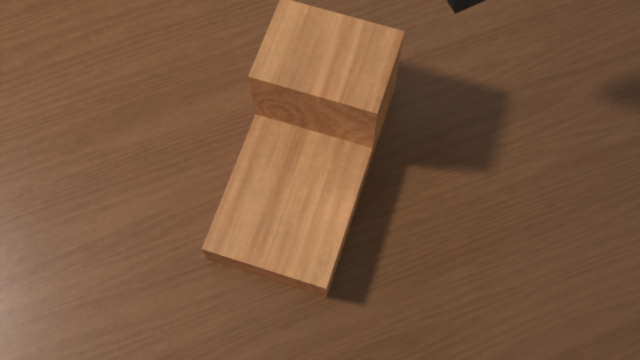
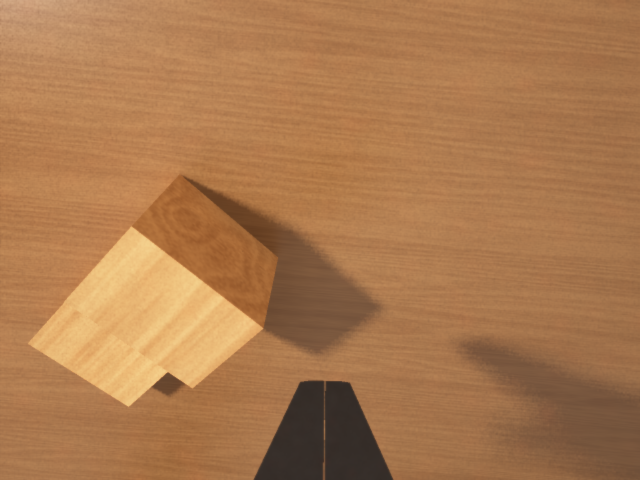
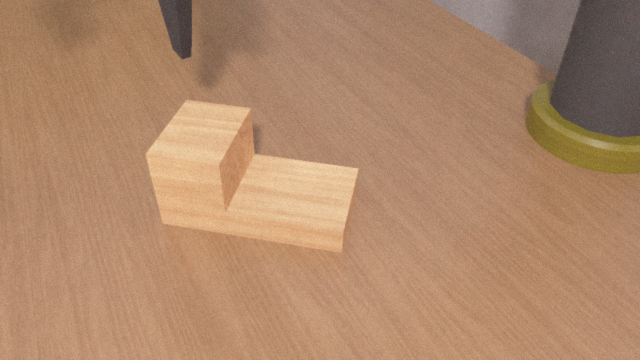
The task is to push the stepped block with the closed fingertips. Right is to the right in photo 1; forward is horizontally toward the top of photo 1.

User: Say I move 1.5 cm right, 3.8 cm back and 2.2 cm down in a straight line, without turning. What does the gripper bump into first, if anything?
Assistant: Nothing
